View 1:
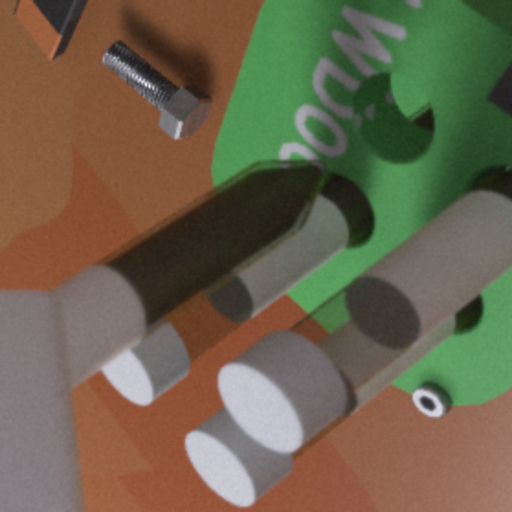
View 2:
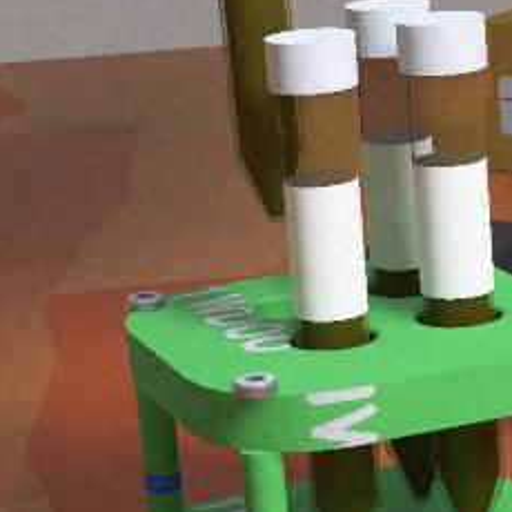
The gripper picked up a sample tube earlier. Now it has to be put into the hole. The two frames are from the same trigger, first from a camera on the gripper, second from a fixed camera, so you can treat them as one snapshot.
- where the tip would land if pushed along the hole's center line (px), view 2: (285, 306)
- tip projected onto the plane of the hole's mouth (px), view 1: (389, 118)
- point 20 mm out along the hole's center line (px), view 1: (267, 207)
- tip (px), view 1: (318, 169)
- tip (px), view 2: (278, 221)
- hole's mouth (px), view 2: (286, 307)
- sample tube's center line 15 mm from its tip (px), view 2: (266, 109)
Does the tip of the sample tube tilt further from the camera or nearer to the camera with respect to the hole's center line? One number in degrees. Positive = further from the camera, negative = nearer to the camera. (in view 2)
-10
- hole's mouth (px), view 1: (390, 118)
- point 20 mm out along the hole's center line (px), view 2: (274, 161)
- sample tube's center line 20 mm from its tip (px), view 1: (204, 244)
